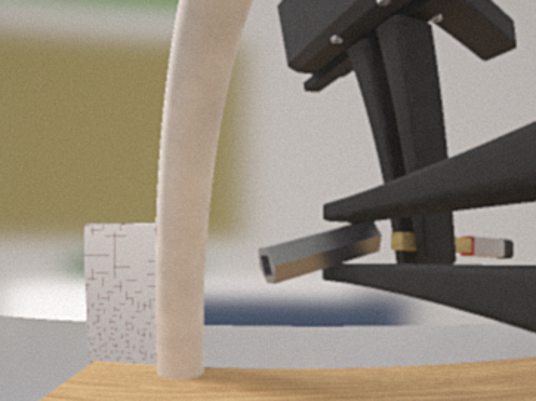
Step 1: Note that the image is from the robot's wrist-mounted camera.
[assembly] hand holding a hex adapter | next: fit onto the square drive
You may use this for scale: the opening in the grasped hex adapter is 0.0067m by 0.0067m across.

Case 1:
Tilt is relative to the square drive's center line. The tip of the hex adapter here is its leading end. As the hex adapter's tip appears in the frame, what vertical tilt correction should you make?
Tip tilted down
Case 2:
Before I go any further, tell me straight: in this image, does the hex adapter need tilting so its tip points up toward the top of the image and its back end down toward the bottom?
No
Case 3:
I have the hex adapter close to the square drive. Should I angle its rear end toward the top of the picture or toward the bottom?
Top
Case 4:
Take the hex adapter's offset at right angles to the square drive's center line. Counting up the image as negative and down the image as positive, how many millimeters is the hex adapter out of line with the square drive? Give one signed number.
-1 mm
